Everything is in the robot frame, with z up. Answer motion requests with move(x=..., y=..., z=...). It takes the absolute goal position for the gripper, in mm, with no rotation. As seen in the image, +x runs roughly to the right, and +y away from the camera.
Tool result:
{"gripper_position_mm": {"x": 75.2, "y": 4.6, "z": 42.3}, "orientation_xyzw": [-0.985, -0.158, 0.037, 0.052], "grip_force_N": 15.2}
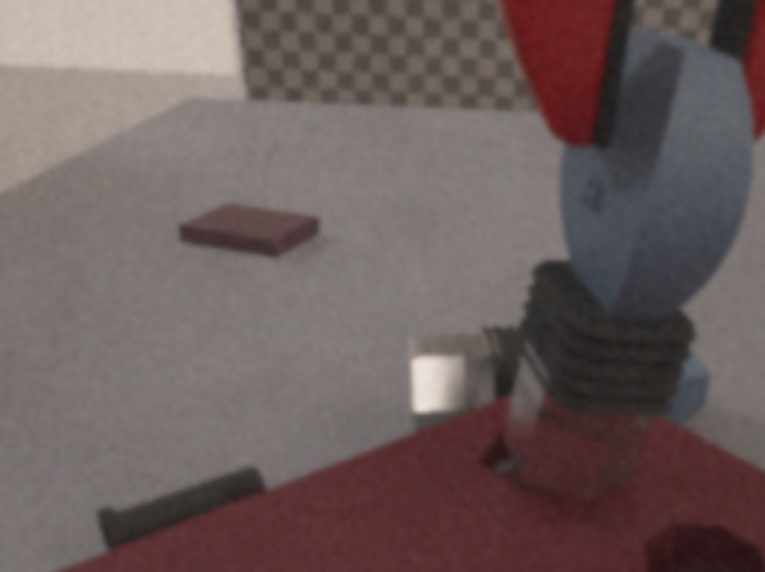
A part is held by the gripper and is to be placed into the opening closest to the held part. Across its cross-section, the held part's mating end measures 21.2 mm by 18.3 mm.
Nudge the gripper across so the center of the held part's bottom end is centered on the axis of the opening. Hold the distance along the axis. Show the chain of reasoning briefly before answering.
Now at {"x": 75.2, "y": 4.6, "z": 42.3}
Move by {"x": -3.6, "y": 3.8, "z": 0.0}
x: 75.2 - 3.6 = 71.6
y: 4.6 + 3.8 = 8.4
z: 42.3 + 0.0 = 42.3
=> move(x=71.6, y=8.4, z=42.3)
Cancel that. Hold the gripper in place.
move(x=75.2, y=4.6, z=42.3)
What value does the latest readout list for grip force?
15.2 N
